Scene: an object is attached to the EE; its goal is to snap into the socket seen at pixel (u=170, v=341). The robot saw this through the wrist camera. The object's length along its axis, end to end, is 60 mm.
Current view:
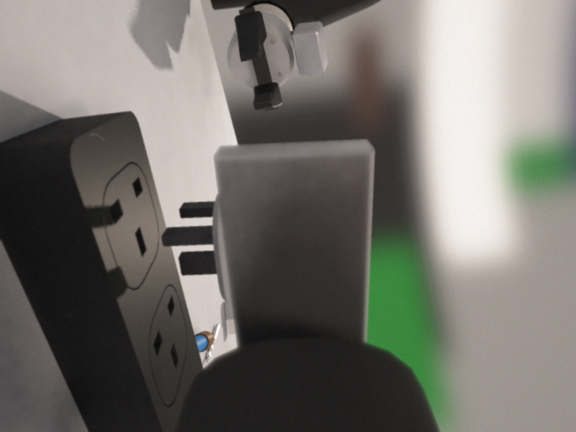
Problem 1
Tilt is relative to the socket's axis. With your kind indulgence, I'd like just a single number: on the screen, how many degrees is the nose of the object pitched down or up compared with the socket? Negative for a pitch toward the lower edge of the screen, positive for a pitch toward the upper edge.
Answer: +5°

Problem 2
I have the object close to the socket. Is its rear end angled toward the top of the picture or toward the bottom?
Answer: Bottom

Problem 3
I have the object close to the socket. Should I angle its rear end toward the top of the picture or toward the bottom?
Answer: Top

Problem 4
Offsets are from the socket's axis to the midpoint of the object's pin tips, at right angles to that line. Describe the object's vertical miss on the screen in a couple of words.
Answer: Too far up

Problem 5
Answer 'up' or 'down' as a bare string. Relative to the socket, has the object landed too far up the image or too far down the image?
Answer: up

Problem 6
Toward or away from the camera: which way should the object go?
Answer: Away from the camera

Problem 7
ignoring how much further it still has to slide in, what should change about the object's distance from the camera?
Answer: make it farther
